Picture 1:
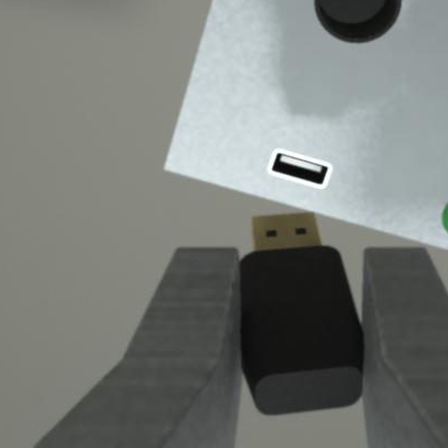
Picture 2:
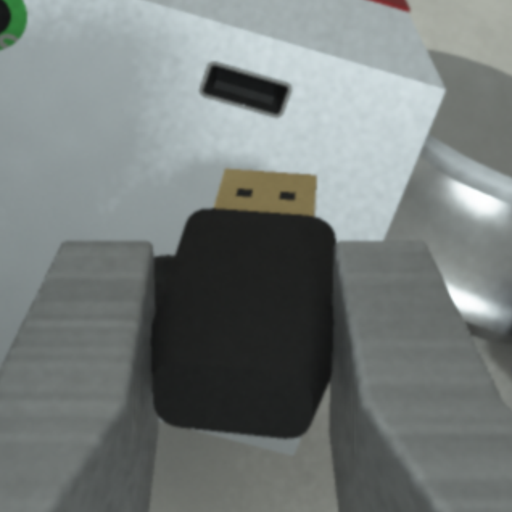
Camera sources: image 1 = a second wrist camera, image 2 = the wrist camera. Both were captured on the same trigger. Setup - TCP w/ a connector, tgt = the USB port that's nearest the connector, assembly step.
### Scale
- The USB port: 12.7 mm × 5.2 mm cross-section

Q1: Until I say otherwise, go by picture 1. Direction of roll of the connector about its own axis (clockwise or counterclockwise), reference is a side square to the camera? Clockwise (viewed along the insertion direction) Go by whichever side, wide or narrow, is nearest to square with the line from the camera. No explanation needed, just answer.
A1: clockwise
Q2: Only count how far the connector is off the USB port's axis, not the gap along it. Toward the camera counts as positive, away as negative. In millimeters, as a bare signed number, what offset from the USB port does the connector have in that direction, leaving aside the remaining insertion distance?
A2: 1.3
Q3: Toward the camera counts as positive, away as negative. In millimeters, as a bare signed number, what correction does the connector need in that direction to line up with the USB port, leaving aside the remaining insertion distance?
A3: -1.3
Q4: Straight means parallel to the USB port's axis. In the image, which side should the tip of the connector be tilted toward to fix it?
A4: Right
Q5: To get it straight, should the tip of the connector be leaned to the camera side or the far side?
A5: Lean it 3° to the far side.
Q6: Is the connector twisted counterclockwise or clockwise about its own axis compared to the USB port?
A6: counterclockwise
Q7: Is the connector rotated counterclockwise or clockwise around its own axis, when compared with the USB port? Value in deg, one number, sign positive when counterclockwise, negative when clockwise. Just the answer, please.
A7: 18
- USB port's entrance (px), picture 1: (299, 168)
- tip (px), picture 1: (283, 223)
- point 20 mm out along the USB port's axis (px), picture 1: (300, 218)
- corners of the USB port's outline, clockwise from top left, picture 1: (276, 151), (329, 166), (322, 186), (270, 171)
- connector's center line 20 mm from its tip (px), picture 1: (295, 302)
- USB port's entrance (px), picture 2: (245, 89)
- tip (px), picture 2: (270, 186)
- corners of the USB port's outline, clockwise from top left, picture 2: (211, 63), (289, 86), (279, 115), (201, 92)
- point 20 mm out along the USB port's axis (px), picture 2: (245, 160)
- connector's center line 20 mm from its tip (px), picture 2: (252, 286)
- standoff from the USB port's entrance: 23.9 mm
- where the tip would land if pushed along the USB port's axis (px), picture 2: (266, 97)
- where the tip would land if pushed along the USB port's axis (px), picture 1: (285, 163)
